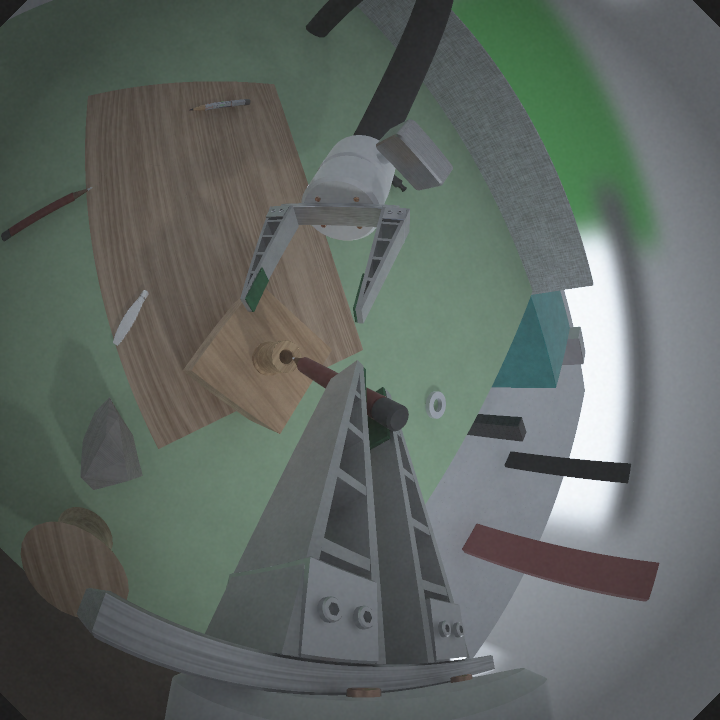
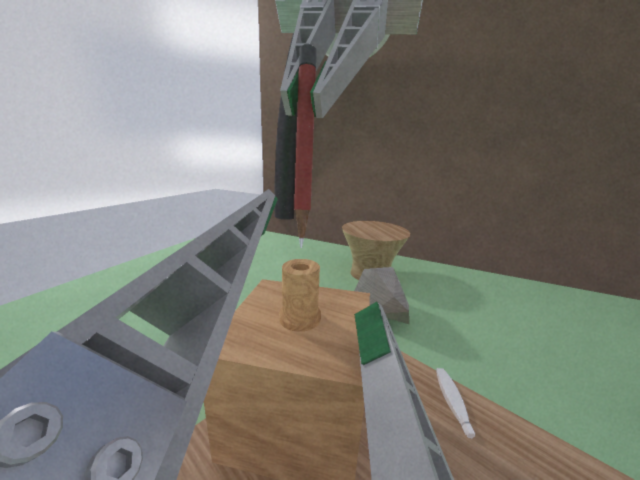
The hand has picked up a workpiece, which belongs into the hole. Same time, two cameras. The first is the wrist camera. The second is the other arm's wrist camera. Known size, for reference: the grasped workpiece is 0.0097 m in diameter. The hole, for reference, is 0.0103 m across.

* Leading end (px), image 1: [292, 358]
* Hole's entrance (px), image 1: [286, 356]
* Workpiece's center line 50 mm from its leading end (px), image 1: [323, 376]
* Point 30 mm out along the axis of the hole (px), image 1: [306, 354]
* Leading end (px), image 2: [301, 247]
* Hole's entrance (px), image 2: [301, 266]
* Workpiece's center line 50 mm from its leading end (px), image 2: [304, 161]
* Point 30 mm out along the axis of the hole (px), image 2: [302, 217]
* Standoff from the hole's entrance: 11.2 mm
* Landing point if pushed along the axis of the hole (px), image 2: [300, 264]
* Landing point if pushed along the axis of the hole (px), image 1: [286, 358]

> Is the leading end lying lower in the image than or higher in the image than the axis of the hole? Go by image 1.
Lower

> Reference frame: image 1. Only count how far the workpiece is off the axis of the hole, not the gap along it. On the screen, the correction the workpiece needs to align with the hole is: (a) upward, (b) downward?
(a) upward

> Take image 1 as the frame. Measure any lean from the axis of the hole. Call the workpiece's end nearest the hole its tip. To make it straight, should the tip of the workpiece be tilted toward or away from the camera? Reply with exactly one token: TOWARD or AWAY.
TOWARD

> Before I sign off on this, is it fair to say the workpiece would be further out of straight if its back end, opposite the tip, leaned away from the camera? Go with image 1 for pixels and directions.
No

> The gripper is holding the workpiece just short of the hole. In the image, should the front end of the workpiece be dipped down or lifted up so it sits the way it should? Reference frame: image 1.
down

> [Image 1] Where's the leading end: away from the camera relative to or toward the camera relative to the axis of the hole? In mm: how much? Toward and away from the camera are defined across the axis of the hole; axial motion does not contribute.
Toward, 0.6 mm
